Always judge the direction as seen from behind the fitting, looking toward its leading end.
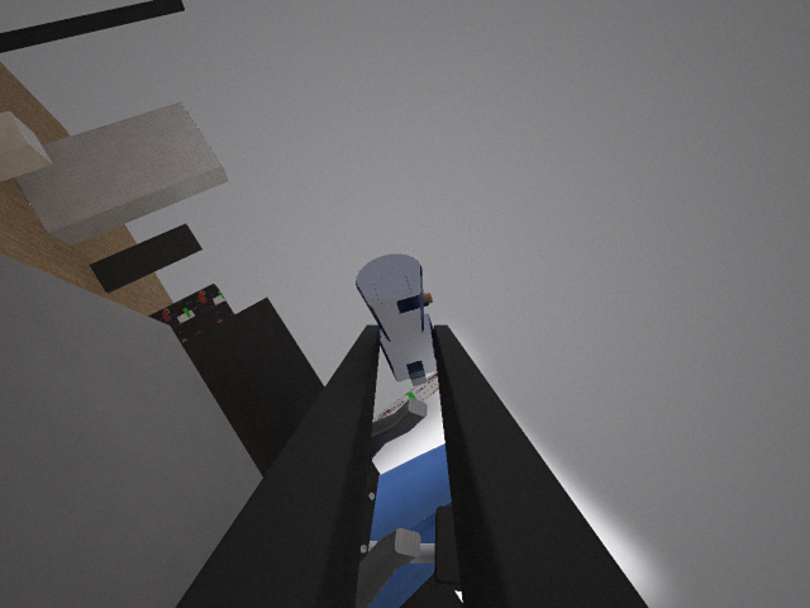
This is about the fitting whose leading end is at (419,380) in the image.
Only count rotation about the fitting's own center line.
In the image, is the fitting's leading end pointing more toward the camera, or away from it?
Away
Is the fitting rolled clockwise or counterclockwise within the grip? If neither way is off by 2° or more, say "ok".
Counterclockwise
